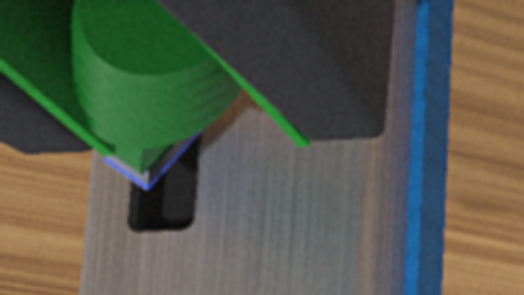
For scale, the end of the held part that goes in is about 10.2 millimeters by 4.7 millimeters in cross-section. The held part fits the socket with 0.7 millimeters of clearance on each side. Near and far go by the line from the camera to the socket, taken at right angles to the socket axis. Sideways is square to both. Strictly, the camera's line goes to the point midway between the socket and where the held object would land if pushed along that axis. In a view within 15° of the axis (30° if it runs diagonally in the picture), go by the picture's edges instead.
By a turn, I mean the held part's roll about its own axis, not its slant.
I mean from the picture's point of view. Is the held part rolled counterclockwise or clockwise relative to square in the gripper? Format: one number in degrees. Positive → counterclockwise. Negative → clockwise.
-31
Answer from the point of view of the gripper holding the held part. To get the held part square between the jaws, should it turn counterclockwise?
Yes
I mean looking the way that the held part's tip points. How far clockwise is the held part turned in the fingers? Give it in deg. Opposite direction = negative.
31
